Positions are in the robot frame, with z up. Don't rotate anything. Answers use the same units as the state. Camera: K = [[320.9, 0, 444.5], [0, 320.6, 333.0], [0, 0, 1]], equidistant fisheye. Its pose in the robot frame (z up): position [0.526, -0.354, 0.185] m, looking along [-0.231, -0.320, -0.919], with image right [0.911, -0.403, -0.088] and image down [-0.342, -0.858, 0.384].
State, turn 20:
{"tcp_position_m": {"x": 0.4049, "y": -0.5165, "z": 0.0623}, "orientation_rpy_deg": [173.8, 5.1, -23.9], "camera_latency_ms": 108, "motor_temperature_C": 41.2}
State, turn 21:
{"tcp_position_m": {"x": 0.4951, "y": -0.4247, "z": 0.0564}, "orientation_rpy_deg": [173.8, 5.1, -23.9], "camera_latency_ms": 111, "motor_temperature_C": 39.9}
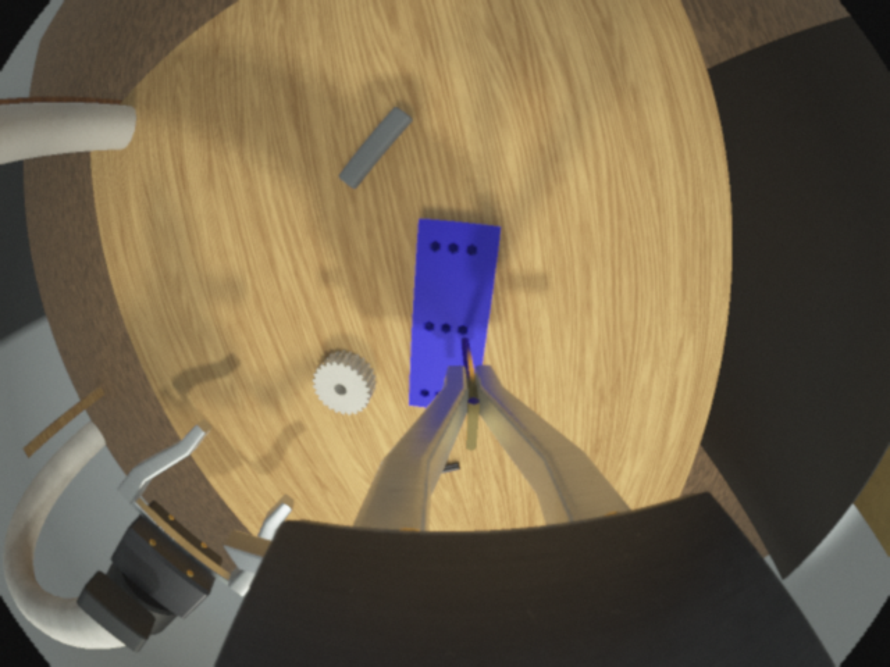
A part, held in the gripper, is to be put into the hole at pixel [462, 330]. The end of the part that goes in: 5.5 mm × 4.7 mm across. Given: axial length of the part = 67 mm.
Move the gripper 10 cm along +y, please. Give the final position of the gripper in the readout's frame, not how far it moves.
{"x": 0.4951, "y": -0.3247, "z": 0.0564}

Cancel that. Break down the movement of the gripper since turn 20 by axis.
{"x": 0.0902, "y": 0.0918, "z": -0.0059}

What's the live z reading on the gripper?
0.0564

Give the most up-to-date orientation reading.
[173.8, 5.1, -23.9]

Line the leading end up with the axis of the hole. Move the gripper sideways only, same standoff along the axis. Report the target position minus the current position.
{"x": -0.0001, "y": 0.0036, "z": 0.0000}
